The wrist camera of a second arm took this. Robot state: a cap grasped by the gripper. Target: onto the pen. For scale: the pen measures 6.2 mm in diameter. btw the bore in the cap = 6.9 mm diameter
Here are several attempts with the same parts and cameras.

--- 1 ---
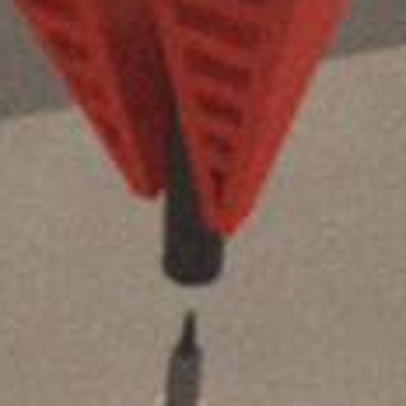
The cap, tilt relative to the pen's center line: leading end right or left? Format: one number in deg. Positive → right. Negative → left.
2.0
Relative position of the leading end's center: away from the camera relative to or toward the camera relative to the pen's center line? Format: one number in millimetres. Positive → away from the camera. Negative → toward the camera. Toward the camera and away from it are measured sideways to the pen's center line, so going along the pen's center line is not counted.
-2.0
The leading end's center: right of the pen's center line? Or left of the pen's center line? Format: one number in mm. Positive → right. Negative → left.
-0.5
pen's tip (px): (190, 313)
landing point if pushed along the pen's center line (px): (186, 322)

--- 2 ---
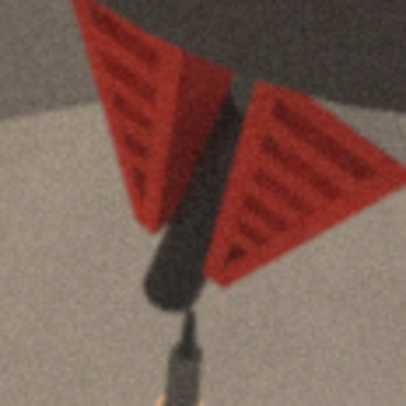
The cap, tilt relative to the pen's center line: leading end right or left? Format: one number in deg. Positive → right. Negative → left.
-13.2
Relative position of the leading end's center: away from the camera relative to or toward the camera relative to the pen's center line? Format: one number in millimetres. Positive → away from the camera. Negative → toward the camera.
1.6
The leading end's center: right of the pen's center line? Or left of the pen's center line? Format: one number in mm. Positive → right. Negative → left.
-3.7
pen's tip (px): (190, 313)
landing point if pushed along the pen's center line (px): (168, 304)

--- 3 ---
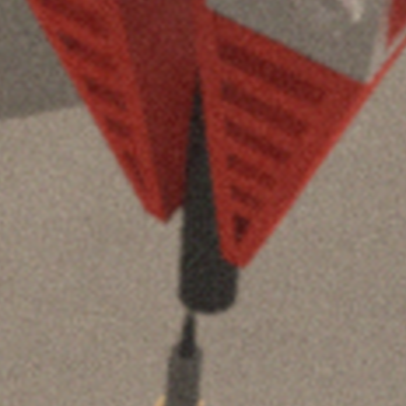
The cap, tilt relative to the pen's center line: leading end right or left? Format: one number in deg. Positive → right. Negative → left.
1.9
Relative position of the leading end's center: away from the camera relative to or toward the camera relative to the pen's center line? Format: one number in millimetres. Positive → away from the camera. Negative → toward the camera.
-1.6
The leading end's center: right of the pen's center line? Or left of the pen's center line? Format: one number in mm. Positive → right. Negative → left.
2.3
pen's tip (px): (190, 313)
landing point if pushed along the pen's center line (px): (203, 322)

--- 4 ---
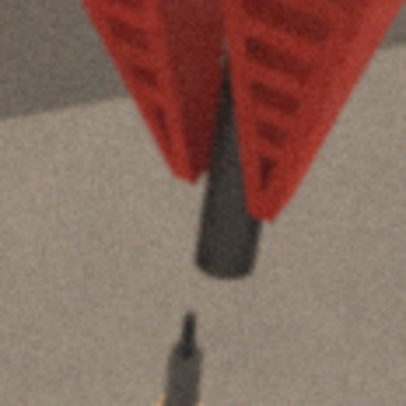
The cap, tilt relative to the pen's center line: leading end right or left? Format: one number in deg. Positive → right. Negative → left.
-1.8
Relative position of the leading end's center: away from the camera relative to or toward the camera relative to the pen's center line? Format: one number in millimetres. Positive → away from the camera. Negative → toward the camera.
-0.6
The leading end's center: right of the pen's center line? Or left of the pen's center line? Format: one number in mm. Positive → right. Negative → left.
4.2
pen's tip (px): (190, 313)
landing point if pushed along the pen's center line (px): (216, 319)

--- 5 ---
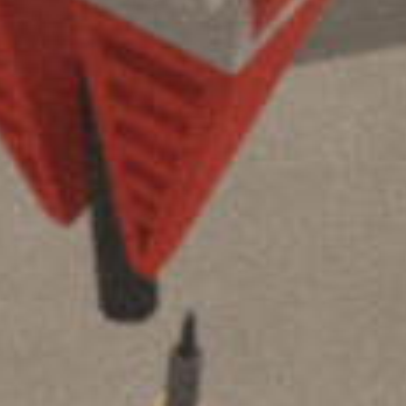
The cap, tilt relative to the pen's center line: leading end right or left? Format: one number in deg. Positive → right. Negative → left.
5.5
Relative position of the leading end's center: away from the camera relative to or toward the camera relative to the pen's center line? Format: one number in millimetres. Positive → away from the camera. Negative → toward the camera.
-6.0
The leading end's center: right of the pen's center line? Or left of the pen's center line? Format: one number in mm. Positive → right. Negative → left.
-9.7
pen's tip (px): (190, 313)
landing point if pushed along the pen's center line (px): (127, 336)

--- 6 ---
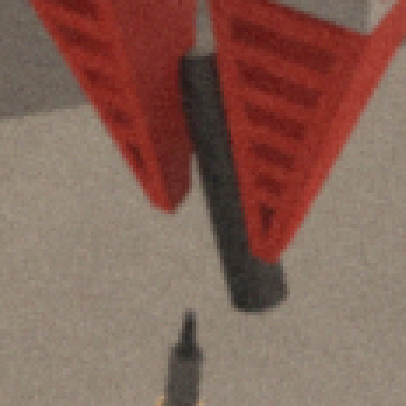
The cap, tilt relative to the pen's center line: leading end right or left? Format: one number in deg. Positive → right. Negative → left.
18.5
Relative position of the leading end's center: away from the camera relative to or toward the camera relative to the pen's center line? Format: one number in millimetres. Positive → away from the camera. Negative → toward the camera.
3.5
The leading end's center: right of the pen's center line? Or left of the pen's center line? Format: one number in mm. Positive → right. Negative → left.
10.5
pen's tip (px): (190, 313)
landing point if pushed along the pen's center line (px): (257, 307)

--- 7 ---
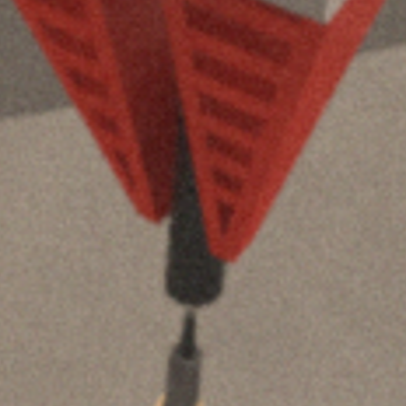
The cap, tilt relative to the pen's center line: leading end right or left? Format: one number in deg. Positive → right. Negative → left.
0.0
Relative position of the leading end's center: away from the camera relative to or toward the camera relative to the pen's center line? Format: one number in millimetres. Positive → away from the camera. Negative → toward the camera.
0.0
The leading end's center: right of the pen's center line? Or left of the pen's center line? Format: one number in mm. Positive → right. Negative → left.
0.0
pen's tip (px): (190, 313)
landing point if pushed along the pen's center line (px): (190, 313)

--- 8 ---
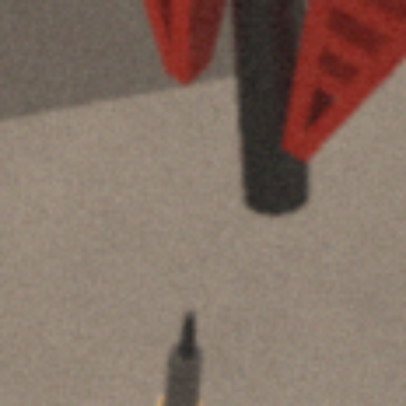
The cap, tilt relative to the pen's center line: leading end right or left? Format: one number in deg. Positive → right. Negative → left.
9.9
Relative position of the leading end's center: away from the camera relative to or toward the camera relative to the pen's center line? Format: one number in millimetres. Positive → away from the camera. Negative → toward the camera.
-1.8
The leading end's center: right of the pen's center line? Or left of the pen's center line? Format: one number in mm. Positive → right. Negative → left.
10.2
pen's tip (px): (190, 313)
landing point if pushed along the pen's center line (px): (253, 330)
